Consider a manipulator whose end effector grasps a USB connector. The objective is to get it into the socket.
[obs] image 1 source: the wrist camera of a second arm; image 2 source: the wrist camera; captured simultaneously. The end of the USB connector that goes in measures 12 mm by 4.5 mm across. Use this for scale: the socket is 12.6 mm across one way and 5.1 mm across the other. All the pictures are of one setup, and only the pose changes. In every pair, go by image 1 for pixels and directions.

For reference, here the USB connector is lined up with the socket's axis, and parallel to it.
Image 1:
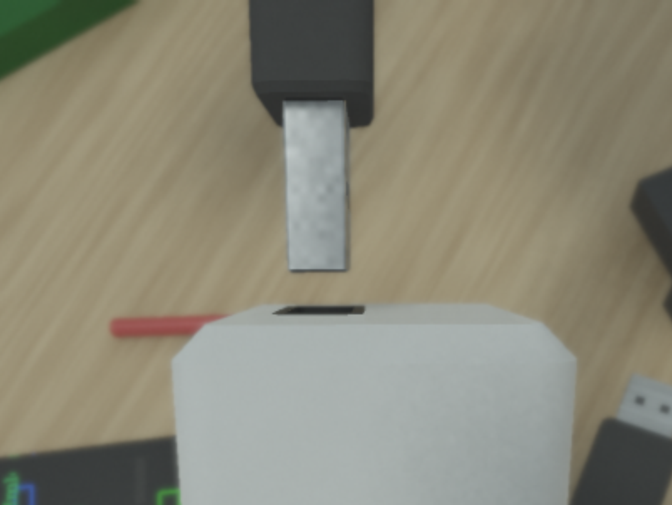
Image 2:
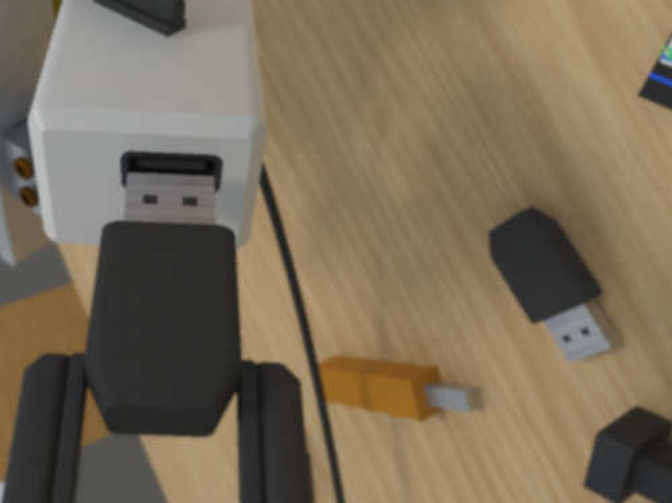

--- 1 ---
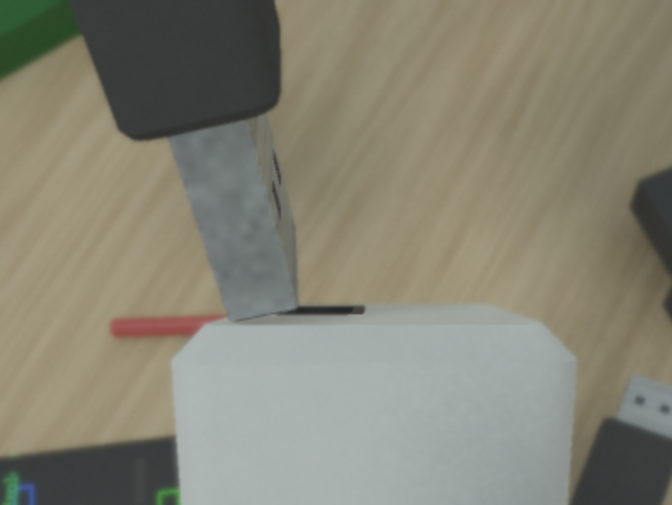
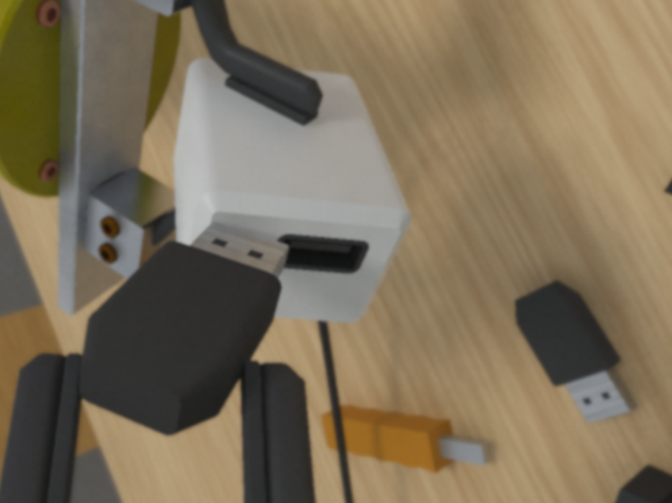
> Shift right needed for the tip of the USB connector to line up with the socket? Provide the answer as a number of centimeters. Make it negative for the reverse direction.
0.41
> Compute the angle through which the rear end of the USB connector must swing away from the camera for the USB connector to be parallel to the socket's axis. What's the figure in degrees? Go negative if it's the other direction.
26
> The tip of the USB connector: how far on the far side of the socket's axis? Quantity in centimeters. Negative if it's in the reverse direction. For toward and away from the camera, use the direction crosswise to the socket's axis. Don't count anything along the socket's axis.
-1.21
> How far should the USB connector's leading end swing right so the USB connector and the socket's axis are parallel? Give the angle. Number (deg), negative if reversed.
-12
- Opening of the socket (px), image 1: (322, 309)
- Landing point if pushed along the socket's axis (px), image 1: (267, 319)

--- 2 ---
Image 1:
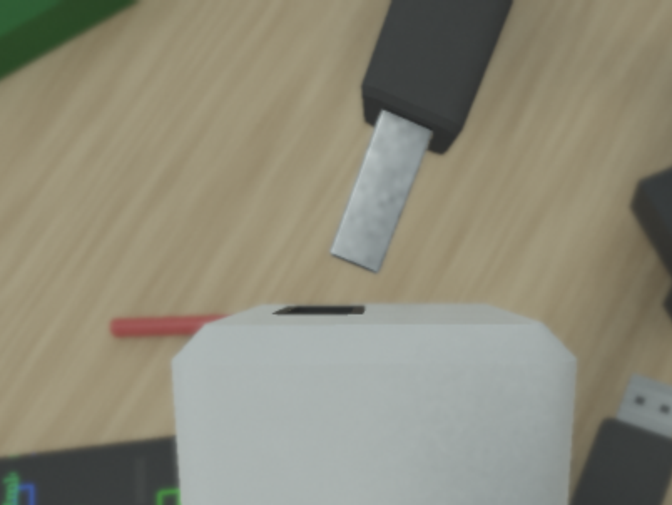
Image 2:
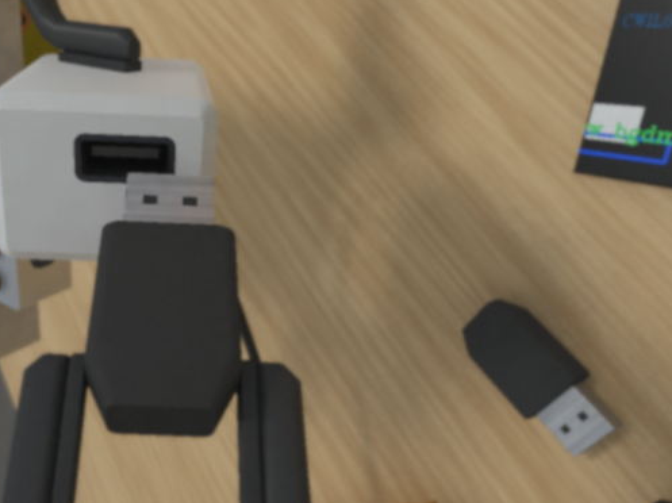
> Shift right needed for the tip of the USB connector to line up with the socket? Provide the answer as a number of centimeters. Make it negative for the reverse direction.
-0.28
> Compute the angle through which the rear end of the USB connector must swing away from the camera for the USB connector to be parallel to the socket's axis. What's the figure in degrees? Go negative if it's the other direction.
2
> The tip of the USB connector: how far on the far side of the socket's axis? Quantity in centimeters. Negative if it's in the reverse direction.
0.66
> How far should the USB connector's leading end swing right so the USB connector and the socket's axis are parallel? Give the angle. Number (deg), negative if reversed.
22
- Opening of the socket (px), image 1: (322, 309)
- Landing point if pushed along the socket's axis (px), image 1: (355, 305)

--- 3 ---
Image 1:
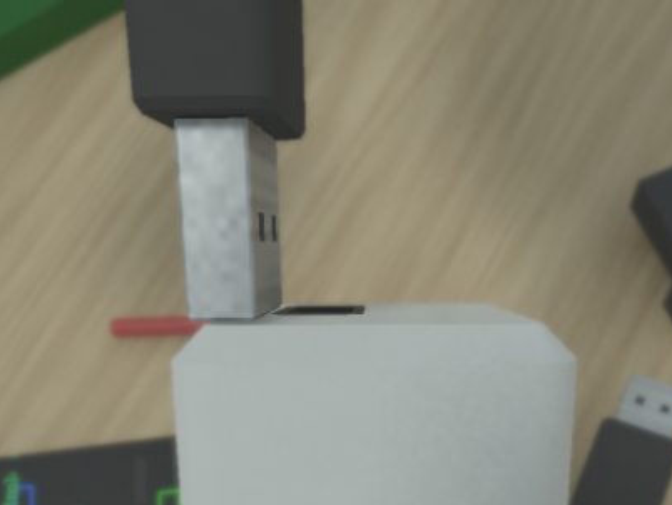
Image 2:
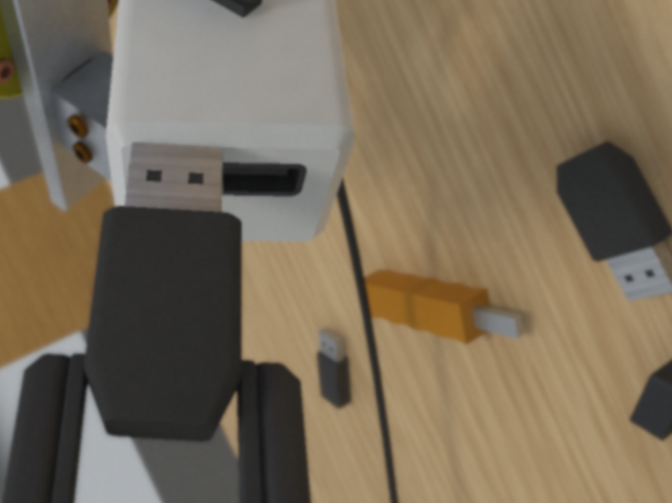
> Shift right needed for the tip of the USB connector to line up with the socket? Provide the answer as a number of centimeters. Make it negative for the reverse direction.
0.63
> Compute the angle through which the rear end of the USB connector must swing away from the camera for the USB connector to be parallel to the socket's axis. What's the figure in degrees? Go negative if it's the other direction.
2
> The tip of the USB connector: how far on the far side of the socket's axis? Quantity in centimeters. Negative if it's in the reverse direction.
-1.00
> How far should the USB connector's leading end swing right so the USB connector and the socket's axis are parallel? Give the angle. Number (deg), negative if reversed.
0
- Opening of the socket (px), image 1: (322, 309)
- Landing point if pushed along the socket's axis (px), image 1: (239, 318)

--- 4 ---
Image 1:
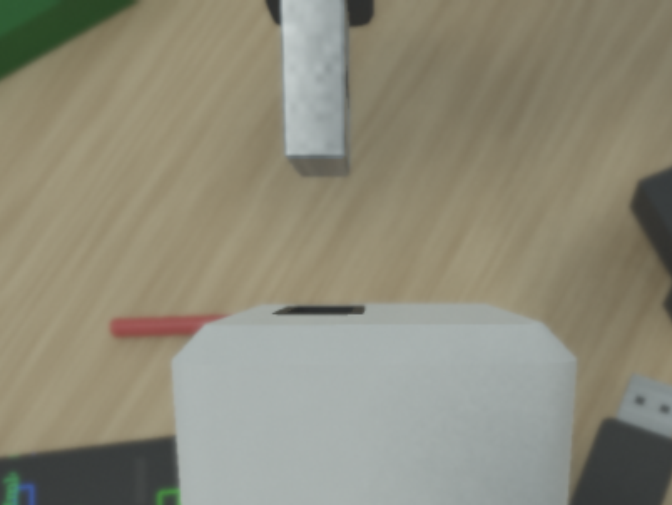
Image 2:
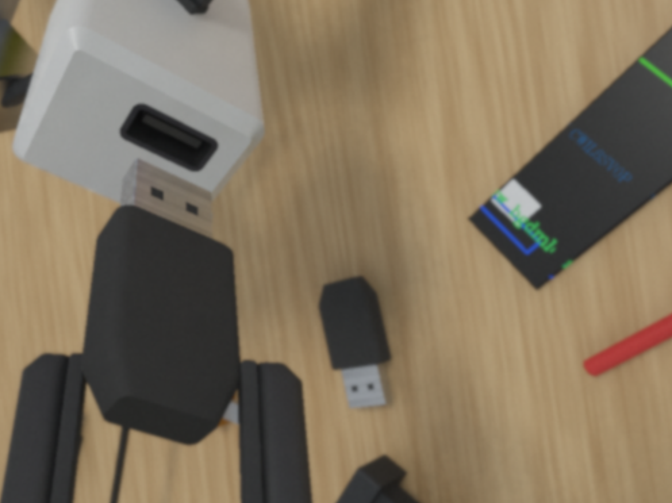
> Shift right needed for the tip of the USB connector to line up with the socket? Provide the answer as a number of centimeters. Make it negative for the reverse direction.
0.00
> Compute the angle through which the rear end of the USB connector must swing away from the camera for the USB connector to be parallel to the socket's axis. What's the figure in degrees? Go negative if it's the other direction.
0
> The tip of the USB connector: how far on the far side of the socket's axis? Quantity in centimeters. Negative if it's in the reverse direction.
0.00
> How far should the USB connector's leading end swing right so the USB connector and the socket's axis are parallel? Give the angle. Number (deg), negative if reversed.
0
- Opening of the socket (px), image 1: (322, 309)
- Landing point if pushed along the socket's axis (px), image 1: (322, 309)
